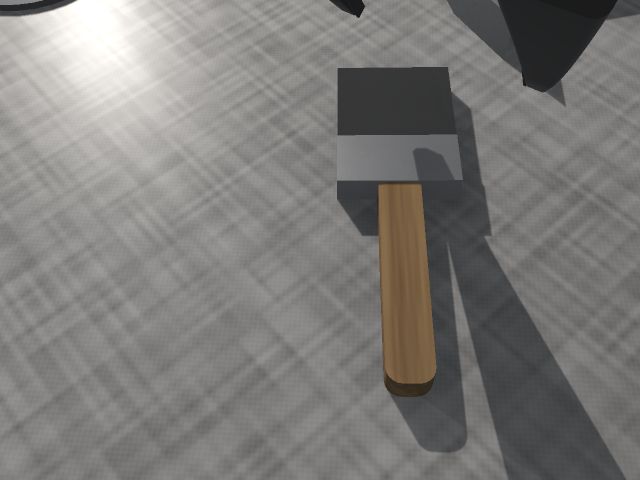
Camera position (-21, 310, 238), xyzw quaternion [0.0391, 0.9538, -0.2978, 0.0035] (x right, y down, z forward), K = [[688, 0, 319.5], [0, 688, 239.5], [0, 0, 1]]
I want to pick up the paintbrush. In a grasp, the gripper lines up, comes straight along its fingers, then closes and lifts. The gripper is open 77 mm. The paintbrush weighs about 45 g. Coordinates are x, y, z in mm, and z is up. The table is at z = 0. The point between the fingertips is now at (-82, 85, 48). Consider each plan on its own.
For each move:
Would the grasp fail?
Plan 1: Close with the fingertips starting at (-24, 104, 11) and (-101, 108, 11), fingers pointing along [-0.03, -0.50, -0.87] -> No.
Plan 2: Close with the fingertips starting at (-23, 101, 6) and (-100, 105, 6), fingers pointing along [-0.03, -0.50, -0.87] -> No.
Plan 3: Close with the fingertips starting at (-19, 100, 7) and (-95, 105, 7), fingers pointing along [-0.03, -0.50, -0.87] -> No.
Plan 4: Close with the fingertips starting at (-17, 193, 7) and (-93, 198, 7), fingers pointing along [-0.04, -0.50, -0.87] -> No.
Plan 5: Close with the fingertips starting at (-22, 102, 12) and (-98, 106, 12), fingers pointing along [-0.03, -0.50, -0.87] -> No.
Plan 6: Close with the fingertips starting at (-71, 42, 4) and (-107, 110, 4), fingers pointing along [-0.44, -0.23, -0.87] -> Yes.
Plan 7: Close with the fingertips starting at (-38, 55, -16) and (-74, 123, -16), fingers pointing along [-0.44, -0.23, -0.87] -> Yes.
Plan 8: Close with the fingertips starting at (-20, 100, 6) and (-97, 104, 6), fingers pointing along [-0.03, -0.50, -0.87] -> No.
